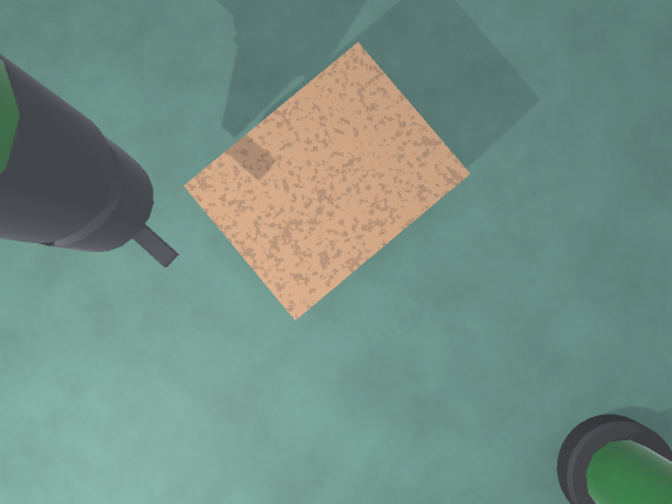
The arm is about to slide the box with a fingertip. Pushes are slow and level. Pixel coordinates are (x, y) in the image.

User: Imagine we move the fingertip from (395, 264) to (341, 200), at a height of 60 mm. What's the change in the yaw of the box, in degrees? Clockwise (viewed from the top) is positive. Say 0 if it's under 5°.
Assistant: 0
